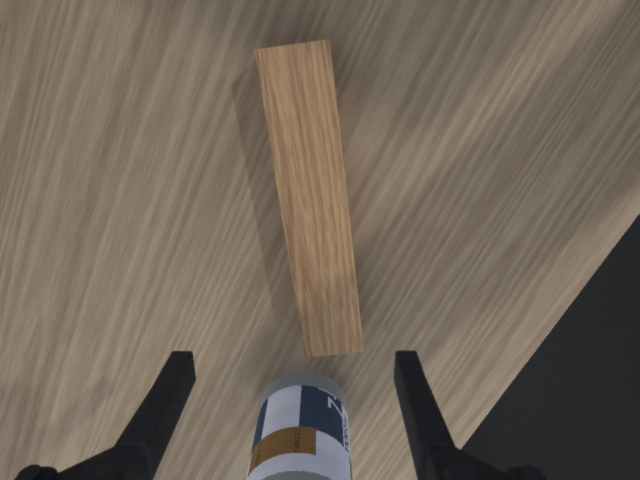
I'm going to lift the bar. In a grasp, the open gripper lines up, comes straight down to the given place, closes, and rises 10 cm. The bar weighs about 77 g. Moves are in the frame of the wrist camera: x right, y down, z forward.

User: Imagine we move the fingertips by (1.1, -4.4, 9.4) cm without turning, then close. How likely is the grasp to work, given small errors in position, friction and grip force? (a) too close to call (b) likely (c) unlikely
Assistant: b
